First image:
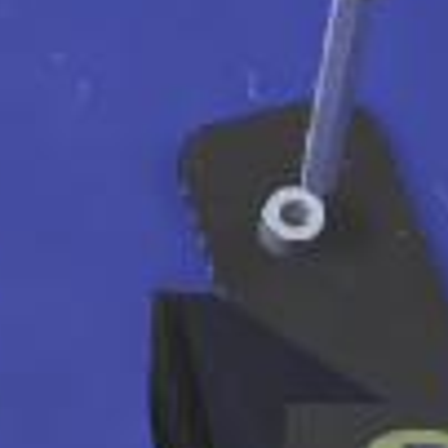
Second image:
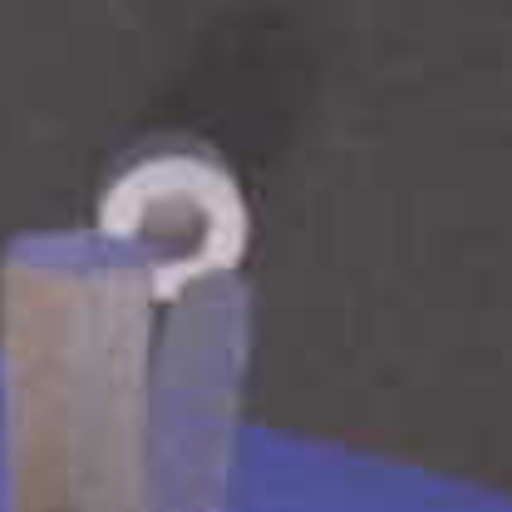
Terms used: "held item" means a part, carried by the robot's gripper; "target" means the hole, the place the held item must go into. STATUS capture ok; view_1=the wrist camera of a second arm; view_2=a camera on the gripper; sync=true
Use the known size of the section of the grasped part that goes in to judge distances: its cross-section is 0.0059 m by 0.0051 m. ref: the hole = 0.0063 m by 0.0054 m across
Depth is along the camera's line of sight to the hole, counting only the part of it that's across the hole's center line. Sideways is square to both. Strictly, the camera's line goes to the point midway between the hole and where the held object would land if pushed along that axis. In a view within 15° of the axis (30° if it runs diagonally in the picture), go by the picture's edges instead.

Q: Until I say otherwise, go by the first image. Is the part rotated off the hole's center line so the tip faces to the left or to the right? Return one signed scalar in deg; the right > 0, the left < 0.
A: 6.6

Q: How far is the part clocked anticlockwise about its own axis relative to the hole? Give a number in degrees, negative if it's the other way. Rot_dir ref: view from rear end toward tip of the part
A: 16.8

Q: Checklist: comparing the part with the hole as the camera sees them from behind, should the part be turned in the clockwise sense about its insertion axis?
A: Yes

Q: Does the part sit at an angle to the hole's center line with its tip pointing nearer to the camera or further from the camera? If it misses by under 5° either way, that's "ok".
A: ok

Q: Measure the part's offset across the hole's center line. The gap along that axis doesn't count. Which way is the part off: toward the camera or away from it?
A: Toward the camera, 1 mm.

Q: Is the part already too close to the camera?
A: Yes
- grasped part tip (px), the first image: (317, 183)
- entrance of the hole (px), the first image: (294, 213)
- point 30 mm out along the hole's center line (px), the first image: (327, 137)
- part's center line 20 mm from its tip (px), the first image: (330, 116)
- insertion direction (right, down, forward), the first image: [0.02, 0.35, 0.93]
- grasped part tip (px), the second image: (214, 303)
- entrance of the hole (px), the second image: (173, 229)
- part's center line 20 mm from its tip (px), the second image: (192, 405)
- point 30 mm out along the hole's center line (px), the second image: (197, 363)
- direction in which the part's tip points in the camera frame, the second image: [0.15, -0.42, 0.89]
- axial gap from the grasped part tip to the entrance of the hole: 17 mm
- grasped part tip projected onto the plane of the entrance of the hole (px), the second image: (199, 234)
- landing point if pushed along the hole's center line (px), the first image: (299, 223)
